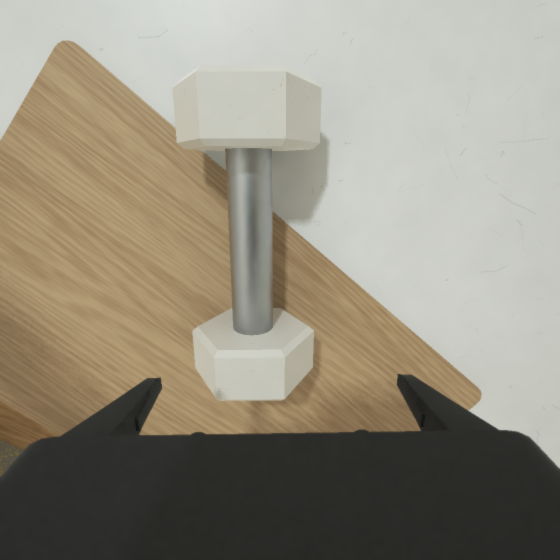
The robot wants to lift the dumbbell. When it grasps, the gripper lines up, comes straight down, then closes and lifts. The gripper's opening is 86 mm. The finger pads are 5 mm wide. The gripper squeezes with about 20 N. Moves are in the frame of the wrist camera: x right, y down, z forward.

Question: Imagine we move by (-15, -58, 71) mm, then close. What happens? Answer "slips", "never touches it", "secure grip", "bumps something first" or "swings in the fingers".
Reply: secure grip

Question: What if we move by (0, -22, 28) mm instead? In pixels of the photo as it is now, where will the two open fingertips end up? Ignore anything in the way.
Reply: (182, 314) and (376, 311)

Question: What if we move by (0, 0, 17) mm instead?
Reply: (175, 370) and (383, 367)
